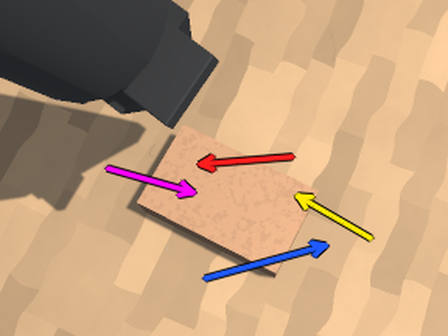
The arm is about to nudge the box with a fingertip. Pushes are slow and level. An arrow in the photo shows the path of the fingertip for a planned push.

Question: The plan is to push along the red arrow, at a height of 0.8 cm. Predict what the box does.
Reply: It slides, and turns counterclockwise by about 20° (seen from above).
